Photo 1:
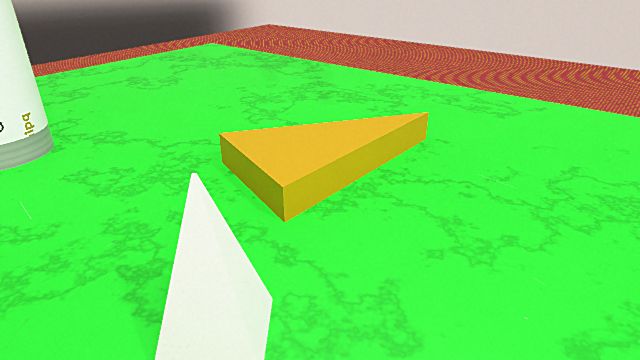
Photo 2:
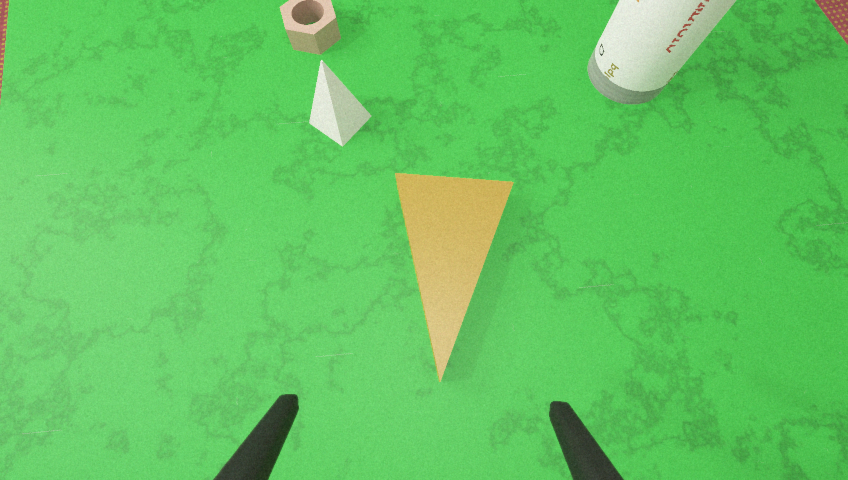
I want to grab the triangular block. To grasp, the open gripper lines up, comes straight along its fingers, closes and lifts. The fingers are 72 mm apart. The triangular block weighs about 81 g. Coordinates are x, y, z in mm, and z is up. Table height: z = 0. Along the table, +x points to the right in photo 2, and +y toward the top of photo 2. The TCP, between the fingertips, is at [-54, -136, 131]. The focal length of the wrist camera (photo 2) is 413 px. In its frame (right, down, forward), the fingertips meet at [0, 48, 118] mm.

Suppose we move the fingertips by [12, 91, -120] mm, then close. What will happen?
It's held firmly, and lifts cleanly.

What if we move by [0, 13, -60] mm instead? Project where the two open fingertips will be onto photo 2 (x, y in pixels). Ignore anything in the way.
[341, 362] and [506, 366]

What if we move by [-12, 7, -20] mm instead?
[280, 378] and [494, 383]

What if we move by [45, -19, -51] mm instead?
[446, 449] and [632, 454]
